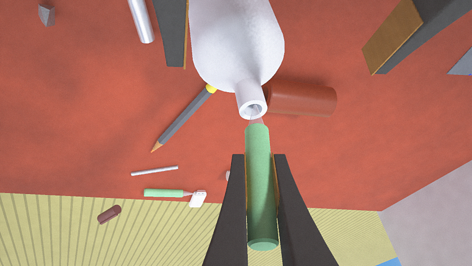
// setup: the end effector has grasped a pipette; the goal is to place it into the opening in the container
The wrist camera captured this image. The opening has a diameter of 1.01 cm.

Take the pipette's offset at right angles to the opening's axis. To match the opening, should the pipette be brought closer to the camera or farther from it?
Farther
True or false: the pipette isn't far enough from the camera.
True
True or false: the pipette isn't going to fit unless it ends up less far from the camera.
False
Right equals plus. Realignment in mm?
-2 mm
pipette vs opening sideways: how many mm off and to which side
2 mm, right
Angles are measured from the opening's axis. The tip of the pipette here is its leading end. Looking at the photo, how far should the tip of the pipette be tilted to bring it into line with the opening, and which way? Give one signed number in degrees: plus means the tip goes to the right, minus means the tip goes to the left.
-8°
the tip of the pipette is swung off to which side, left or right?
right
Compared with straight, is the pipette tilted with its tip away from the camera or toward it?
It's tilted with its tip away from the camera.
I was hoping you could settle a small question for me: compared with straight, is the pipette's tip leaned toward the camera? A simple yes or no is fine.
No
